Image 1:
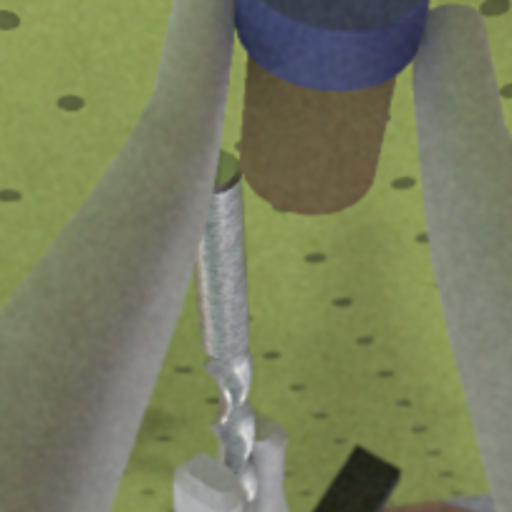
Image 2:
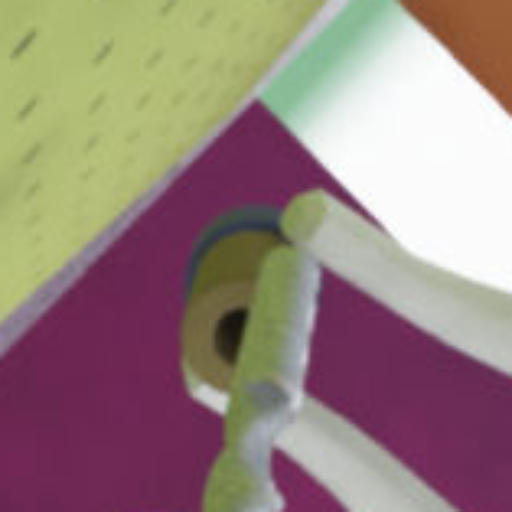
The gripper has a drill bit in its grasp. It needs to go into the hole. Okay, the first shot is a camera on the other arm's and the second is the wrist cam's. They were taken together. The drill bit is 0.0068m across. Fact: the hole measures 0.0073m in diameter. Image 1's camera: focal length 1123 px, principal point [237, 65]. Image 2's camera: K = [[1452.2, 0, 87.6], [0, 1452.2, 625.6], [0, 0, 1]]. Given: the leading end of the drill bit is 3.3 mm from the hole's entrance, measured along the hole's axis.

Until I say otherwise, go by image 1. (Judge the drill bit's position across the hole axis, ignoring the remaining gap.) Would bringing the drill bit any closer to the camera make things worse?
No

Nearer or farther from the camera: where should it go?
nearer

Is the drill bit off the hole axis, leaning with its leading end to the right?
No

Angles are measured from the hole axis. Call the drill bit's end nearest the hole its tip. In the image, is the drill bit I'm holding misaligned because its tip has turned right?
No

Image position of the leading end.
[212, 167]

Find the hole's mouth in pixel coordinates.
[307, 162]

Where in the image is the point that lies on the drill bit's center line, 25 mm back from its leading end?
[222, 295]

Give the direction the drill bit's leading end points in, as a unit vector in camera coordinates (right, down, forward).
[-0.04, -0.72, -0.70]

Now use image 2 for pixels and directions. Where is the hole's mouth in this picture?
[242, 338]

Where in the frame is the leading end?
[289, 272]

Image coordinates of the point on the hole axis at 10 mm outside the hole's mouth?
[237, 366]

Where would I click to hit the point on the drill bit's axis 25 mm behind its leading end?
[271, 361]

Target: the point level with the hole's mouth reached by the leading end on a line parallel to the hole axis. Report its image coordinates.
[290, 264]

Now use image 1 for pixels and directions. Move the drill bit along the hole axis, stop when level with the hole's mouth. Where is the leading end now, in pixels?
[213, 148]
